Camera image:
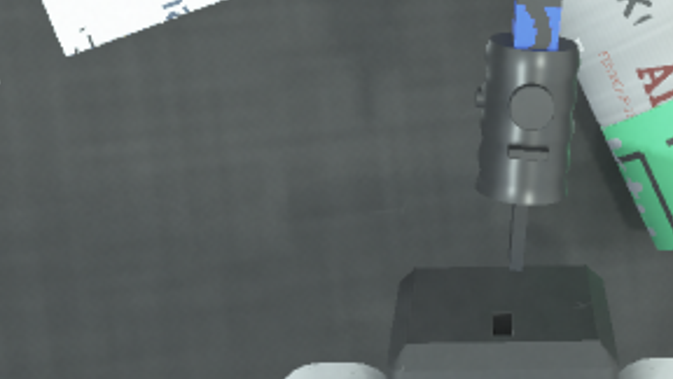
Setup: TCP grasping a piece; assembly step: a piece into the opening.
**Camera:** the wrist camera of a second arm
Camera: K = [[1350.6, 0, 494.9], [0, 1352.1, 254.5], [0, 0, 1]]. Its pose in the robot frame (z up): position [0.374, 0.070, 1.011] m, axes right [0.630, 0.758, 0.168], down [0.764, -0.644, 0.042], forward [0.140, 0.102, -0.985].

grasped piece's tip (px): (515, 262)
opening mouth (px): (502, 323)
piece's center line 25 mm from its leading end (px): (535, 28)
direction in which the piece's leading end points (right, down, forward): [-0.07, 0.94, 0.34]
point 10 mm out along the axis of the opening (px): (501, 238)
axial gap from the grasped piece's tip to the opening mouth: 0.78 cm
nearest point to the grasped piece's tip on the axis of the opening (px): (501, 257)
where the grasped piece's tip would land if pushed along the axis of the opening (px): (515, 329)

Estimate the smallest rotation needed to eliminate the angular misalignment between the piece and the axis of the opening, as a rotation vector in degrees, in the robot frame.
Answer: [2, 0, 5]

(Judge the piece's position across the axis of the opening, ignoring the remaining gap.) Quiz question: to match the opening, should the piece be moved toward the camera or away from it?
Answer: Away from it

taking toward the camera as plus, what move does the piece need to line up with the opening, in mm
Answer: -1.5 mm

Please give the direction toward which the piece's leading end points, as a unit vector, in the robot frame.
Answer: [0.72, -0.63, -0.31]

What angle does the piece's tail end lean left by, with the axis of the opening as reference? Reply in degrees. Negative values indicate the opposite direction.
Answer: -5
